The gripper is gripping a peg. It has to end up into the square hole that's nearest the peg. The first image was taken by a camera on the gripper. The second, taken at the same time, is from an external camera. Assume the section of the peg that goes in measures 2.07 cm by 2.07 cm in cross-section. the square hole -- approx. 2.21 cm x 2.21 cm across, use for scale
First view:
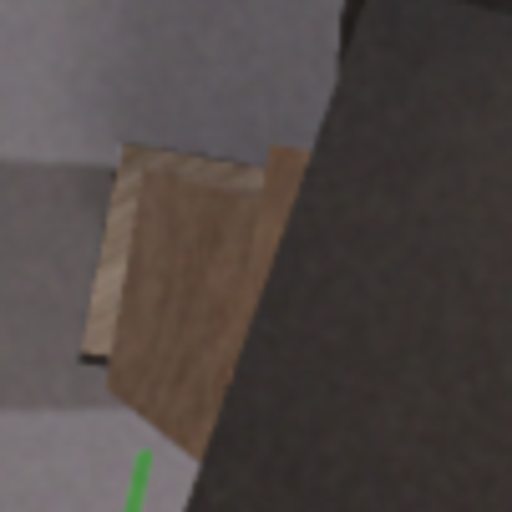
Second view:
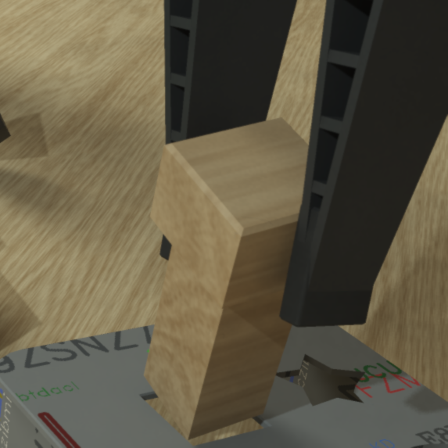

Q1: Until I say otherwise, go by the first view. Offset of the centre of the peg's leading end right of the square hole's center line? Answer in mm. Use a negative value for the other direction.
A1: +1.0
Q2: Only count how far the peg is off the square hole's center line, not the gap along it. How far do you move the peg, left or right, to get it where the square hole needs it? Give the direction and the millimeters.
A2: 1.0 mm left
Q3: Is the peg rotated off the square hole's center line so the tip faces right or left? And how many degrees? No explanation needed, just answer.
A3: 14° left
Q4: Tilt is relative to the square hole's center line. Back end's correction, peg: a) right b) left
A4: b
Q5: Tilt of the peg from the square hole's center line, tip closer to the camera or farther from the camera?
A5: farther
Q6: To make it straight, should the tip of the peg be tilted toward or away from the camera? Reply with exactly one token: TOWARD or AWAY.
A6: TOWARD
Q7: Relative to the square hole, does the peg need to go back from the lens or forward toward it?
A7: Forward toward the lens, 0.7 mm.
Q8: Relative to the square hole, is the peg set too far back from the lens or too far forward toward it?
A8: Too far back from the lens, 0.7 mm.
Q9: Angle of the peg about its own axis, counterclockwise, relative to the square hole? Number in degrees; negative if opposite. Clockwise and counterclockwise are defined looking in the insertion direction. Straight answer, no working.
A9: -1
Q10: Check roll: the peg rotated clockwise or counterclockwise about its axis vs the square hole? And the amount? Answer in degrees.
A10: 1° clockwise
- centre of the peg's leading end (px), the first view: (229, 294)
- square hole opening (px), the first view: (214, 273)
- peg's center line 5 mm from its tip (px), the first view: (245, 301)
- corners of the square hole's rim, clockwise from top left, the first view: (122, 145), (350, 186), (300, 393), (79, 359)
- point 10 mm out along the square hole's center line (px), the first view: (222, 312)
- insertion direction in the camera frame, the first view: [-0.13, -0.36, 0.92]
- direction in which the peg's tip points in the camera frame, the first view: [-0.33, -0.12, 0.94]
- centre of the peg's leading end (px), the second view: (202, 394)
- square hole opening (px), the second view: (204, 410)
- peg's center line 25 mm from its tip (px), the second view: (222, 321)
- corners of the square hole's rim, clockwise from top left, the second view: (140, 395), (214, 378), (269, 425), (193, 444)
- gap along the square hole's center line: 4.5 mm
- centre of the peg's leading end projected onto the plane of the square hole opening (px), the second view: (200, 410)
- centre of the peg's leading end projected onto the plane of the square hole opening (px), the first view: (225, 277)
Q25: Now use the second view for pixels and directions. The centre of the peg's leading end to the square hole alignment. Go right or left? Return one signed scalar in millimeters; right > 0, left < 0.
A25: +1.1
